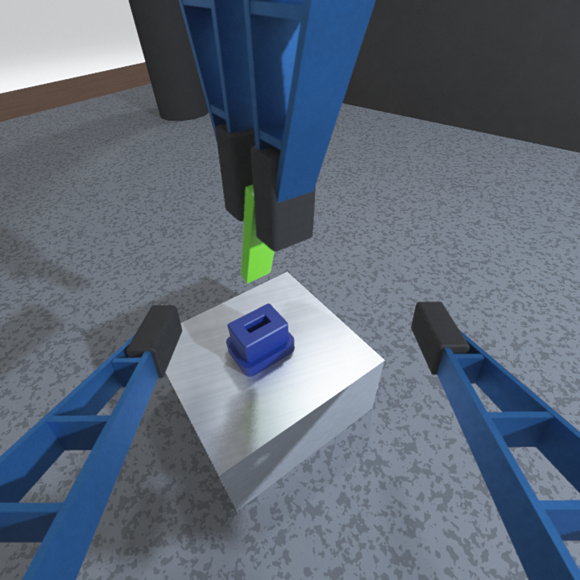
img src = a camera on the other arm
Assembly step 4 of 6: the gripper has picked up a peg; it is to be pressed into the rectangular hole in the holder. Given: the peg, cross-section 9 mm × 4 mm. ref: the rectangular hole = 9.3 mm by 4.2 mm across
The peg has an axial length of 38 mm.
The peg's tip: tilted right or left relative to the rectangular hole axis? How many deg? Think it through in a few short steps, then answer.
Tip at (255, 273)
10 mm back along its center line: (257, 256)
If it were straight, that would be at (252, 249)
The difference has a component of 4.5 px right
At about 3.32 px/mm, that's 4.5 / 3.32 = 1.4 mm
Its upper end leans asin(1.4 / 10) = 8° that way, so its tip points left
=> Left, 8 degrees
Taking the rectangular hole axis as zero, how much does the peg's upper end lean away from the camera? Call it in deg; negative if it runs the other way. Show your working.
Tip at (255, 273)
10 mm back along its center line: (257, 256)
If it were straight, that would be at (252, 249)
The difference has a component of 6.1 px closer to the camera
At about 2.0 px/mm, that's 6.1 / 2.0 = 3.0 mm
Its upper end leans asin(3.0 / 10) = 17° that way, so its tip points farther from the camera
=> -17
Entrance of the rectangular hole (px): (257, 323)
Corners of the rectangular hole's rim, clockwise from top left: (243, 325), (265, 314), (271, 321), (249, 333)
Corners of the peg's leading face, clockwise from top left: (240, 275), (264, 264), (270, 272), (246, 284)
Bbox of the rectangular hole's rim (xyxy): [243, 314, 271, 333]
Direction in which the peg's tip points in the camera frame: [-0.15, 0.50, 0.86]
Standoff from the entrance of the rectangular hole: 24.0 mm
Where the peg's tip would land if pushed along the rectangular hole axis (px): (262, 322)
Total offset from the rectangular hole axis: 1.8 mm
